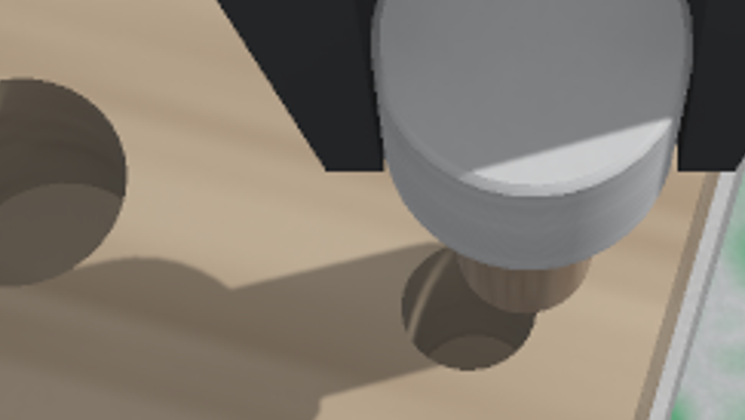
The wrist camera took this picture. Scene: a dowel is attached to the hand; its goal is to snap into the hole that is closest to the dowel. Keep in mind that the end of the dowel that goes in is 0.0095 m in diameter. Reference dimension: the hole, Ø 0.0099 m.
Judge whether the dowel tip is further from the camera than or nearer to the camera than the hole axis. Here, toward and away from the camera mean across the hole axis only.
Further

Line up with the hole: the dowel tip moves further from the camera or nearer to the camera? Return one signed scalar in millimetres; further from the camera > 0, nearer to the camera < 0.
-1

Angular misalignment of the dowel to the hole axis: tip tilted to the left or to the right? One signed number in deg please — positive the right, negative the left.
0

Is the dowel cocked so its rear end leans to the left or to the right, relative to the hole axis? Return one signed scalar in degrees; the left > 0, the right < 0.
0

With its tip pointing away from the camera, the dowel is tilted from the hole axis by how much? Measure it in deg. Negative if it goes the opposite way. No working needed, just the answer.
6

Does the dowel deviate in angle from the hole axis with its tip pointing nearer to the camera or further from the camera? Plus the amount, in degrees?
6° further
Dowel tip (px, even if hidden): [524, 252]
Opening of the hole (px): [469, 306]
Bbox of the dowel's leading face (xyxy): [474, 204, 574, 301]
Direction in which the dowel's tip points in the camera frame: [-0.01, 0.23, 0.97]
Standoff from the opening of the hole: 7 mm
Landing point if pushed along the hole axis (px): [524, 289]
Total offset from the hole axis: 4 mm
